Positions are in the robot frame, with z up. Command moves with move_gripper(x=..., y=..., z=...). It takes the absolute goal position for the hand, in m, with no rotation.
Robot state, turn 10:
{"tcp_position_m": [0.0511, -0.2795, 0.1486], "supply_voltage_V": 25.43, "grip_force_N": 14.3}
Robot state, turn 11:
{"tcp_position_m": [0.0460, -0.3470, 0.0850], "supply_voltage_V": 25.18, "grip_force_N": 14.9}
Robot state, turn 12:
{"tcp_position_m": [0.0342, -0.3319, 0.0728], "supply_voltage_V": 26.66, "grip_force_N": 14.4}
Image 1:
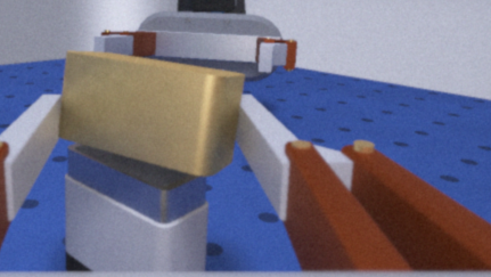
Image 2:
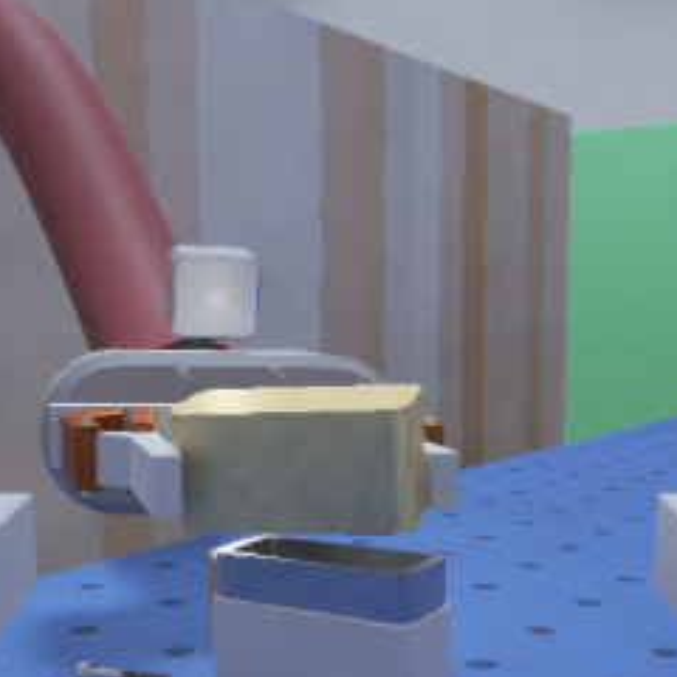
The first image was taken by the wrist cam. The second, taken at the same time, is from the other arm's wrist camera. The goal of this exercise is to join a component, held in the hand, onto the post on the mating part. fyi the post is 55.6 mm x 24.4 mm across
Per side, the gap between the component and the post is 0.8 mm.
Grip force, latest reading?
14.4 N
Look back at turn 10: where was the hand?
[0.0511, -0.2795, 0.1486]
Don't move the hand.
move_gripper(x=0.0342, y=-0.3319, z=0.0728)
